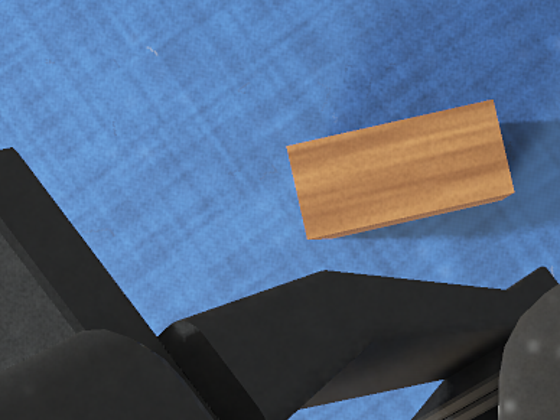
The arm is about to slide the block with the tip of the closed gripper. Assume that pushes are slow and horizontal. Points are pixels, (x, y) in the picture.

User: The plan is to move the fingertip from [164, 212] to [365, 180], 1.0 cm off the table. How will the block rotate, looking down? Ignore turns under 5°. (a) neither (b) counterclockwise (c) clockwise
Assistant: a

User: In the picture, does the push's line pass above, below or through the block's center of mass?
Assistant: Through it

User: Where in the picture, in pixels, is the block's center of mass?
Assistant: [404, 175]

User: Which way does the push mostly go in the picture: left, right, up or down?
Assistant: right
